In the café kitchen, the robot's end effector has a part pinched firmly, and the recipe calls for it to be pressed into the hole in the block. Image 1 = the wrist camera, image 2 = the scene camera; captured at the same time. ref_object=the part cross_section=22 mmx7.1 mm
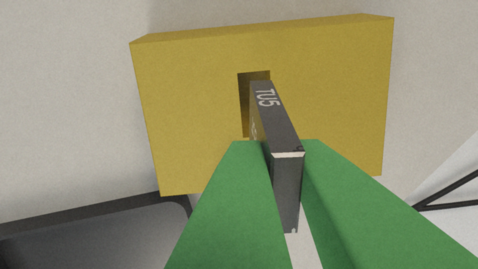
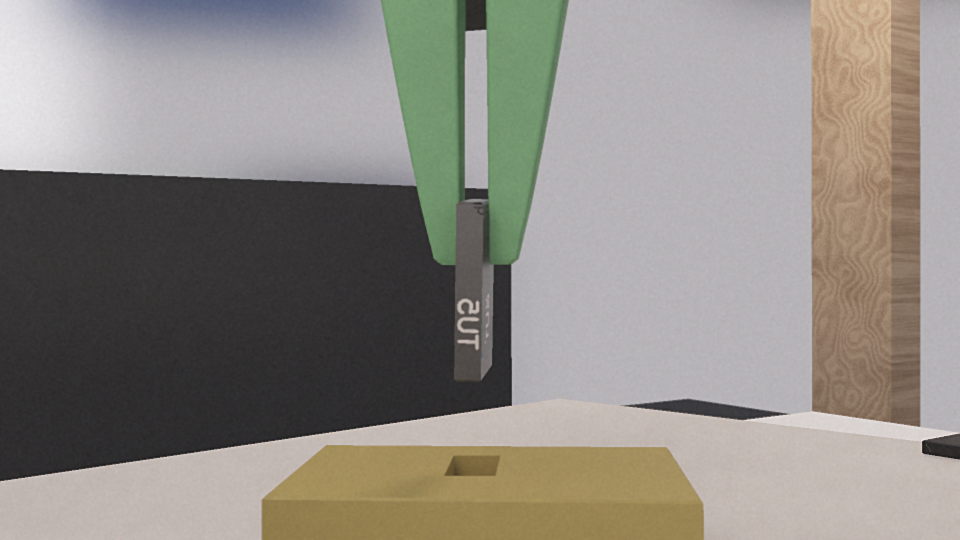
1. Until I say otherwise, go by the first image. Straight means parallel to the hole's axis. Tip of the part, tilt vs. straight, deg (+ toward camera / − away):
5°

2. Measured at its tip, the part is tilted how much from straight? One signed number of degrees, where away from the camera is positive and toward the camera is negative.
-5°

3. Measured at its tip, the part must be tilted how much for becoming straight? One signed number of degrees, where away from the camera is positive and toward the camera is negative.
+5°

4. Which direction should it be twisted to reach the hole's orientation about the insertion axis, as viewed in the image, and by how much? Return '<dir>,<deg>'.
counterclockwise,5

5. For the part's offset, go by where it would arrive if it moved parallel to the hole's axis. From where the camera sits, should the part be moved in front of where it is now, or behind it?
behind
